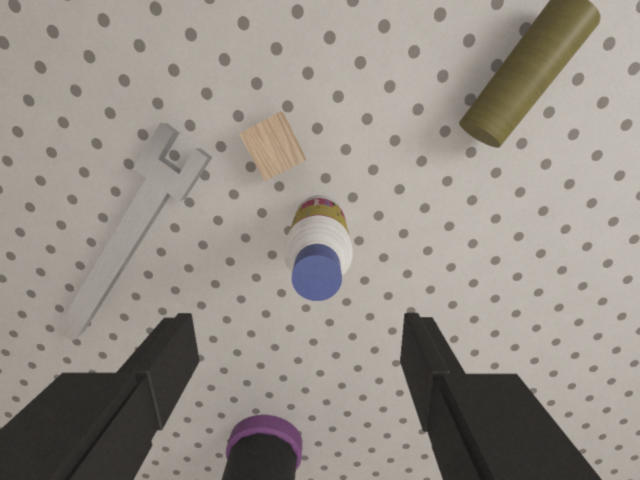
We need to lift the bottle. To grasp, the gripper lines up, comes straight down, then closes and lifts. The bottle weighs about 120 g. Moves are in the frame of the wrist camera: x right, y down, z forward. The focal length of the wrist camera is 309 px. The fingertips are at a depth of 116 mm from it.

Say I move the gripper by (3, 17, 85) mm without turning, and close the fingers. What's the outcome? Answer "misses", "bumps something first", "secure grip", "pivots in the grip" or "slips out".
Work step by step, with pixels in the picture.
Open fingertips: (253, 322) and (371, 322)
Their height above the table: 106 mm
Way in: clear.
Between the pads: nothing. They close 17 mm to the side of it.
Answer: misses
